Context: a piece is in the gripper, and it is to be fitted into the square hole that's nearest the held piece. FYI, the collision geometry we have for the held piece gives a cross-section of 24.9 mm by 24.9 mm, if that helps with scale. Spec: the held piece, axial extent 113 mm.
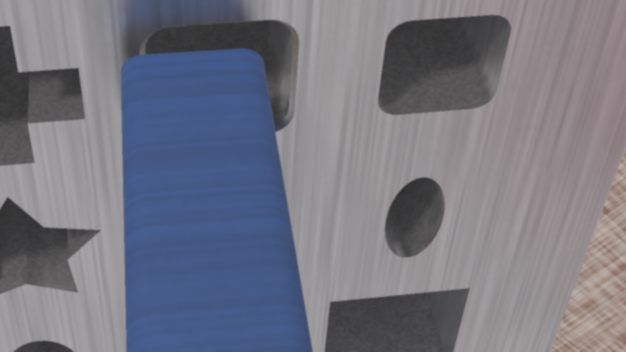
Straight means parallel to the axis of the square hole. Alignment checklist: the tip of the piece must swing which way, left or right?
left
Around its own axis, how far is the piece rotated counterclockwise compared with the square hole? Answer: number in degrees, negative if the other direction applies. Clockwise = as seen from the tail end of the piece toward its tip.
0
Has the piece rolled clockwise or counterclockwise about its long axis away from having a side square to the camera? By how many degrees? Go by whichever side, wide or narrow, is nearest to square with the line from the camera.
Clockwise, 2°
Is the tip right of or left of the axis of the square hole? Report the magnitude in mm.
Left, 5.2 mm
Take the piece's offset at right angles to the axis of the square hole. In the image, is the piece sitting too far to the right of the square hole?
No
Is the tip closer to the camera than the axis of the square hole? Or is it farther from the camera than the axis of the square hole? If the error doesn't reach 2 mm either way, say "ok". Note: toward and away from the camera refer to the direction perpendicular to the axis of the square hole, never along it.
ok
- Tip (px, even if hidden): (193, 99)
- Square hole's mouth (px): (220, 83)
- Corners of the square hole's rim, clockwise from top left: (144, 32), (294, 22), (288, 129), (151, 140)
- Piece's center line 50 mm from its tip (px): (215, 334)
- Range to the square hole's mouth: 19.3 cm
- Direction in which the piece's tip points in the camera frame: [-0.10, -0.68, 0.73]
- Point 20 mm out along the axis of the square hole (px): (233, 162)
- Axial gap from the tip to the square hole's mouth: 3.7 mm
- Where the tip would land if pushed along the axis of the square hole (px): (191, 85)
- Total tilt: 2°
